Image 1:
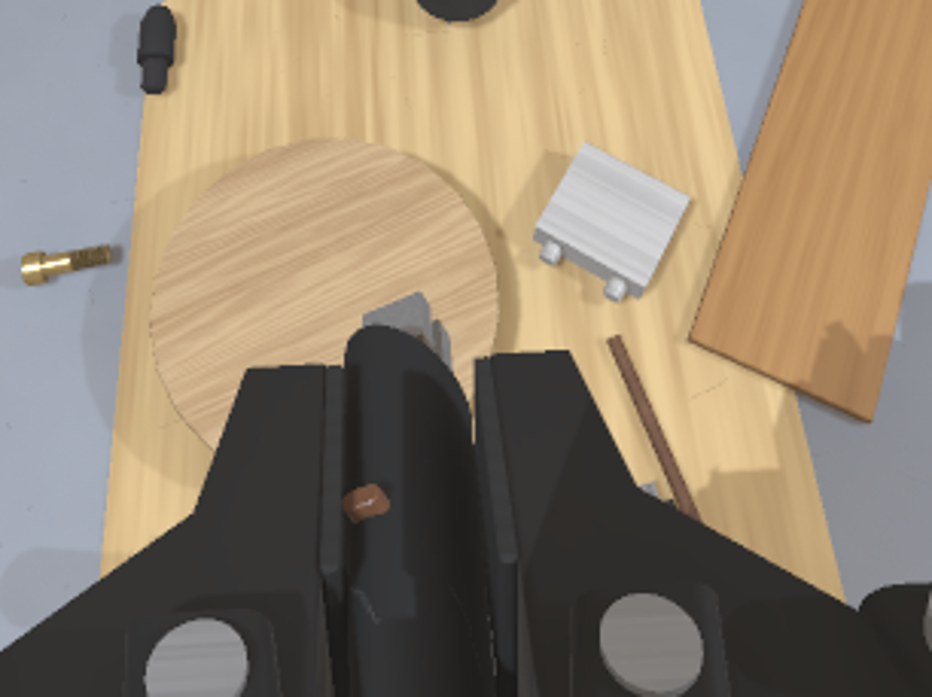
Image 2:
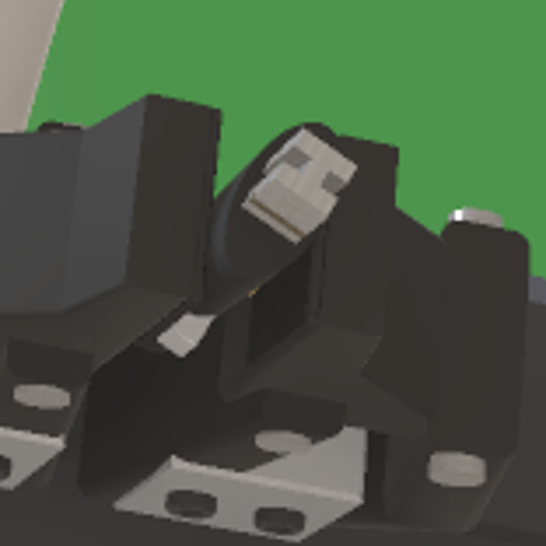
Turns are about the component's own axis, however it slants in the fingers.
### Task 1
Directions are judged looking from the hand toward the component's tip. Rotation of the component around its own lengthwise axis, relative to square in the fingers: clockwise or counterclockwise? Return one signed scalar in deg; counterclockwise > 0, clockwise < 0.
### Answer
25

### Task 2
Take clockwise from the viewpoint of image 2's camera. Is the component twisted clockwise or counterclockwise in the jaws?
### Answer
Clockwise
